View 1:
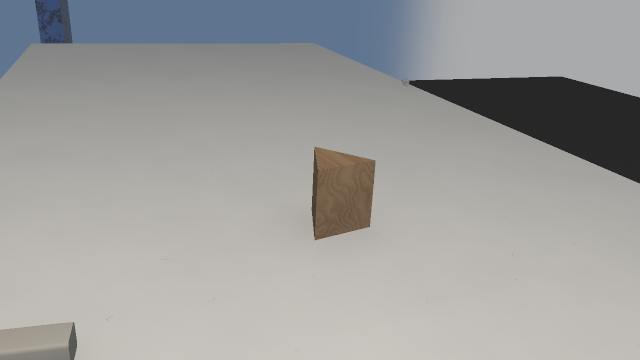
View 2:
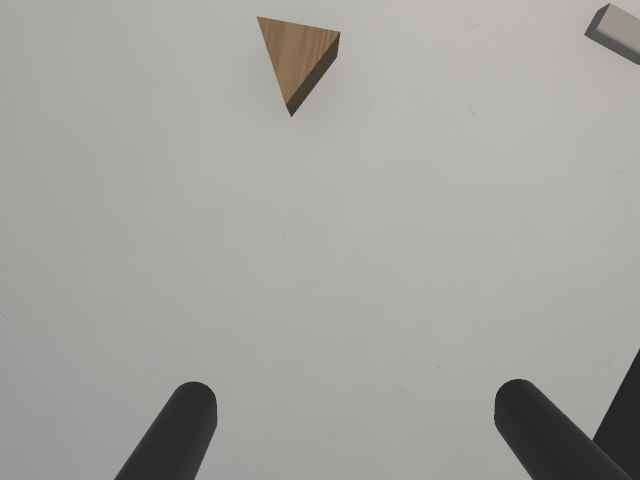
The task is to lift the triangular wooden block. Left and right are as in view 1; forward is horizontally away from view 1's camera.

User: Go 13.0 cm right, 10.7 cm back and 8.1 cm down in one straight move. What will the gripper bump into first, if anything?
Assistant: Nothing
